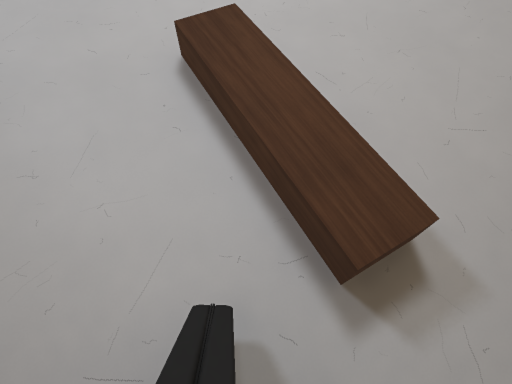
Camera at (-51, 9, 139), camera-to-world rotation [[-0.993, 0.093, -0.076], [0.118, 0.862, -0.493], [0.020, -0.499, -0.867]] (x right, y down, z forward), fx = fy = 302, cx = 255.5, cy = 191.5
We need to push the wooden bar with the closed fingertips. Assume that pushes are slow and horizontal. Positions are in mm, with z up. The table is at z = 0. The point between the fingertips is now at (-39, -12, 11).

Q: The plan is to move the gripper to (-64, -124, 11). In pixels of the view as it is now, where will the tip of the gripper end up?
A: (246, 104)

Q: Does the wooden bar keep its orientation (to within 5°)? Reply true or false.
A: false

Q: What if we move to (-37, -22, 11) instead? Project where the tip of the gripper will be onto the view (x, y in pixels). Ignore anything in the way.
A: (207, 285)

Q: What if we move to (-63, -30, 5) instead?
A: (267, 264)
